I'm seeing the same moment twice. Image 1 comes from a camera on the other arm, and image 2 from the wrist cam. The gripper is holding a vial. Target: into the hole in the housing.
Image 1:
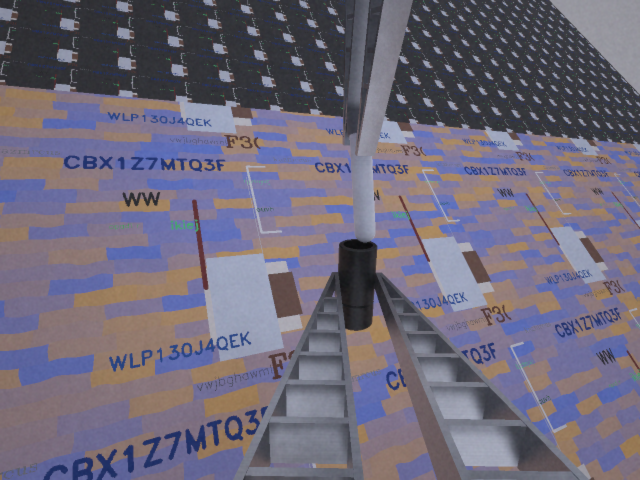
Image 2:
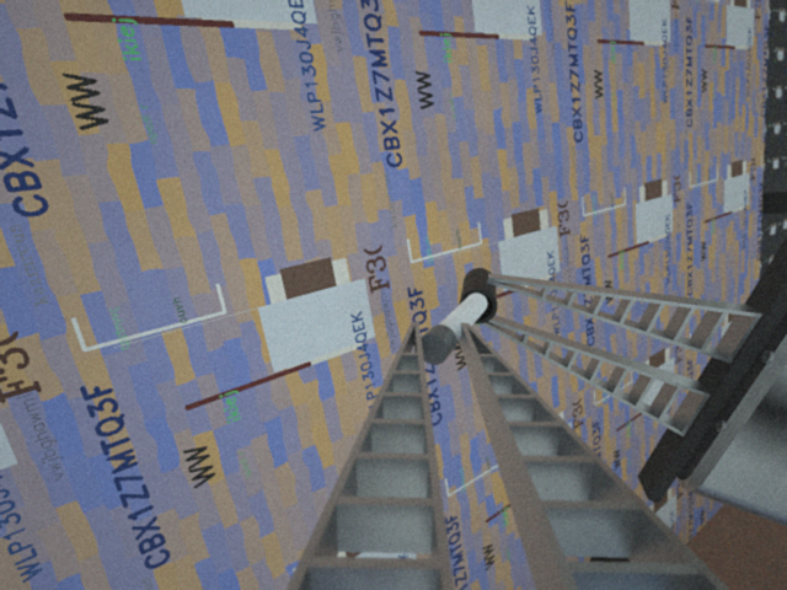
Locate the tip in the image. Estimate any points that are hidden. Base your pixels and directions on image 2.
x=479, y=300
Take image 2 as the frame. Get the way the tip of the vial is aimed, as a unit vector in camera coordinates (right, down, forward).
[0.45, -0.28, 0.85]
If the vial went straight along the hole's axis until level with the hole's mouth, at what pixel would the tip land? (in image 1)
x=365, y=244
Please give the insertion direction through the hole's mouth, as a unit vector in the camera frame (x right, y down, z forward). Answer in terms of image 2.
[0.20, -0.31, 0.93]
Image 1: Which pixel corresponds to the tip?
x=365, y=242
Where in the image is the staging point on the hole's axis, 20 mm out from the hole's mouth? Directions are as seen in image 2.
x=477, y=324
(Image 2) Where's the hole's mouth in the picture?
x=478, y=306
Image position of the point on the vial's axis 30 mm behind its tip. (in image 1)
x=361, y=169
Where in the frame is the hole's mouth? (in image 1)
x=358, y=244
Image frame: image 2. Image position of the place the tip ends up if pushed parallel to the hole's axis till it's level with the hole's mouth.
x=479, y=300
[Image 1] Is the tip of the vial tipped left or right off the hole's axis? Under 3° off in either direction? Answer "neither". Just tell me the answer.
right
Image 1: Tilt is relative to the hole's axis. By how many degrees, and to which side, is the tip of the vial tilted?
6° to the right
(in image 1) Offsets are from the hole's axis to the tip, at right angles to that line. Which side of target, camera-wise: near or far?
Far.
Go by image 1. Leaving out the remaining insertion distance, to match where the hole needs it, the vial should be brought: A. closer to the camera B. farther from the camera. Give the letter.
A
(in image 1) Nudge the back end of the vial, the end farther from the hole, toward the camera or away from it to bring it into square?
Toward the camera
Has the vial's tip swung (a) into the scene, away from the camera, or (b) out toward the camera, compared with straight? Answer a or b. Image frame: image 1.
b
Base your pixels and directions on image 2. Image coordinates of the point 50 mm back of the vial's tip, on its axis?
x=435, y=346
